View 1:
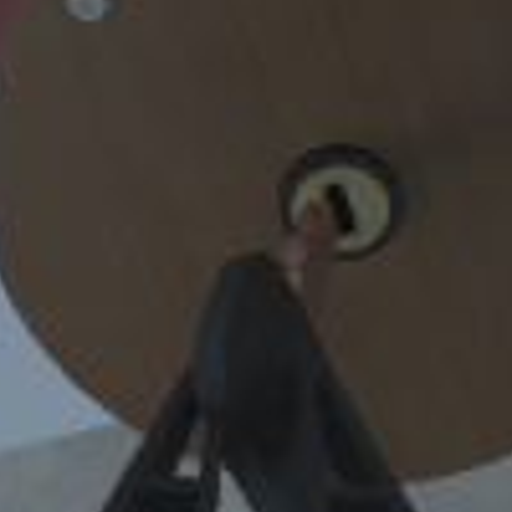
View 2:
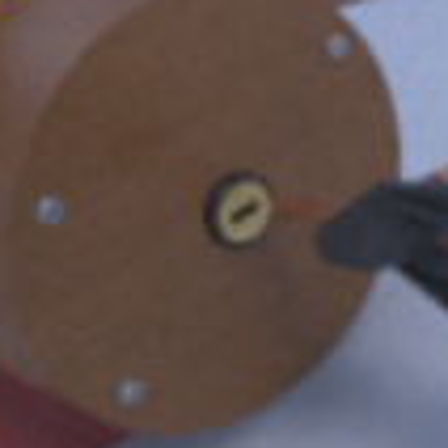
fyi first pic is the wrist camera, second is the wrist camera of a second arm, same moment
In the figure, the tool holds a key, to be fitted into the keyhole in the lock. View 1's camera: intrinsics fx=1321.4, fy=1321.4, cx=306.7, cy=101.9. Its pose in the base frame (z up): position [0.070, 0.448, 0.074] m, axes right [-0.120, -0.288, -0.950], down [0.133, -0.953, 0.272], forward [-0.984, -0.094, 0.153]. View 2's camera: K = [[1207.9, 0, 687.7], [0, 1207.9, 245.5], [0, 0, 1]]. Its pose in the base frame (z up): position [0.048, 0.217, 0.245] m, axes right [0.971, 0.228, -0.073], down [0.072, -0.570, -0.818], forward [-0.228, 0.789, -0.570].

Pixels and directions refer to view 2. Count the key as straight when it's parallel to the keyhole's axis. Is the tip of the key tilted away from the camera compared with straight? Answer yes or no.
yes
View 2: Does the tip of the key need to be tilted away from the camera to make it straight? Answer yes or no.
no
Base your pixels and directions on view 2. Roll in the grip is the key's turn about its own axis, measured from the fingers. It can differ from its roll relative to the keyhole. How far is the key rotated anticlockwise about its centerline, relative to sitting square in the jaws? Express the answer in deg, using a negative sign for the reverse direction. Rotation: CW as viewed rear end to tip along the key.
28
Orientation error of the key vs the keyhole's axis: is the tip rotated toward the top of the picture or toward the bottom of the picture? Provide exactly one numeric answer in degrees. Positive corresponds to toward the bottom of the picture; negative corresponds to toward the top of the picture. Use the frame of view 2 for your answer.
5
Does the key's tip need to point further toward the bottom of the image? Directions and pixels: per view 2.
No
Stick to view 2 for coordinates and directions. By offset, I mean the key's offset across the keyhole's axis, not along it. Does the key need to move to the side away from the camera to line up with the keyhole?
No
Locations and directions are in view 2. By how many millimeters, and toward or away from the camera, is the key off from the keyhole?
2 mm away from the camera.
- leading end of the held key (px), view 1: [321, 205]
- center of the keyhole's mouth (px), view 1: [340, 209]
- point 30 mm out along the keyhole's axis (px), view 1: [339, 332]
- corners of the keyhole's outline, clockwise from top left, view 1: [320, 187], [342, 181], [360, 231], [338, 237]
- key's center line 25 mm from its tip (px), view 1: [290, 319]
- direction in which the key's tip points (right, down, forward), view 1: [0.16, -0.48, 0.86]
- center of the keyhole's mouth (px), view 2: [245, 212]
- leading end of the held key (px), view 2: [275, 203]
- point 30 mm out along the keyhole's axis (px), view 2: [340, 244]
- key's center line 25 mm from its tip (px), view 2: [347, 216]
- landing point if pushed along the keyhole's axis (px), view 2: [257, 197]
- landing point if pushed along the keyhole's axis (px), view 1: [322, 186]
